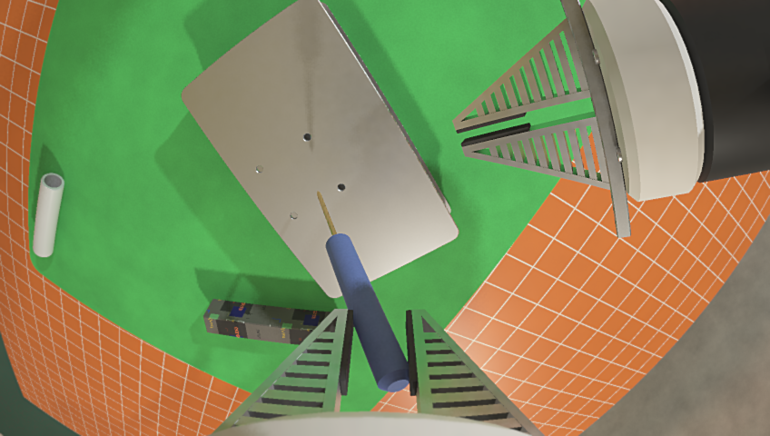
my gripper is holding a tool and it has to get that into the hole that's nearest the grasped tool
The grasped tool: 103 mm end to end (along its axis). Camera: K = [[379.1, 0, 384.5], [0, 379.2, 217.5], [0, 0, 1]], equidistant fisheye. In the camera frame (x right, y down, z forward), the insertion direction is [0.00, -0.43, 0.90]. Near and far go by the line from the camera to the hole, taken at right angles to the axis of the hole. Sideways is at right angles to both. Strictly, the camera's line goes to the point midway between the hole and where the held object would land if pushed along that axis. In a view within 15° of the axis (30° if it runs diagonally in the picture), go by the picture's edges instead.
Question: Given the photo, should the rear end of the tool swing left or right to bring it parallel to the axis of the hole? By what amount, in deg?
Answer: Left, 21 degrees
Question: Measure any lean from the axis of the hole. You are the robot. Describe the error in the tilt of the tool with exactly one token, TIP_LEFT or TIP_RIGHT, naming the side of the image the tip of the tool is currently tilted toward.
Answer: TIP_LEFT
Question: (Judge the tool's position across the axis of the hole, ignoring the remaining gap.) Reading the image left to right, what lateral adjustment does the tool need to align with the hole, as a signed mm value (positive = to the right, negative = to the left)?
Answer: +9.9 mm
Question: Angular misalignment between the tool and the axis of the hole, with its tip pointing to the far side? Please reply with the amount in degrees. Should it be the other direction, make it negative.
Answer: -1
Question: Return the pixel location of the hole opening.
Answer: [341, 187]
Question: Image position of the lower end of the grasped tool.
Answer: [317, 190]
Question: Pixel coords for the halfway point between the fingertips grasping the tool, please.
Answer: [379, 317]
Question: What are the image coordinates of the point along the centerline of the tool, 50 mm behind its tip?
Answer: [344, 259]
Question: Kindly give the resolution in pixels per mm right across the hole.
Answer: 2.1
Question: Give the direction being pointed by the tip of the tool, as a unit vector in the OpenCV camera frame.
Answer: [-0.33, -0.54, 0.78]
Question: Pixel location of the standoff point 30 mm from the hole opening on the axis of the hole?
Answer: [333, 213]
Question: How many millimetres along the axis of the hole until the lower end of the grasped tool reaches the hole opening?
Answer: 11.4 mm
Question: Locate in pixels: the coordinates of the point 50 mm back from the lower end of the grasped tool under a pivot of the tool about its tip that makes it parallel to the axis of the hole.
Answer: [294, 244]
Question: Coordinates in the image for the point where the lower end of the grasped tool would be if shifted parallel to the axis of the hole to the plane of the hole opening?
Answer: [321, 182]
